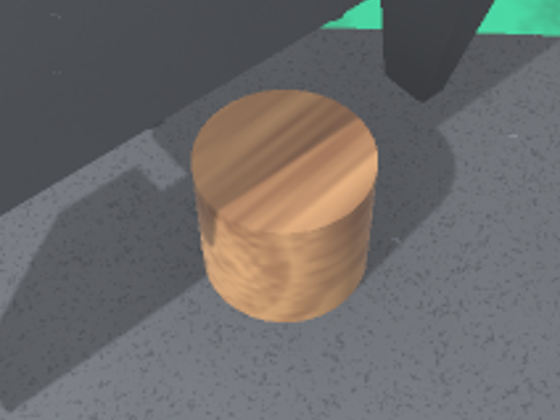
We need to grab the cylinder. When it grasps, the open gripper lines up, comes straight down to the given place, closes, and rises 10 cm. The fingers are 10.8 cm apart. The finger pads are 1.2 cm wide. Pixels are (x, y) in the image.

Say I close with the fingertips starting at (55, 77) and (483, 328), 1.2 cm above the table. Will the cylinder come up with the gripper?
Yes
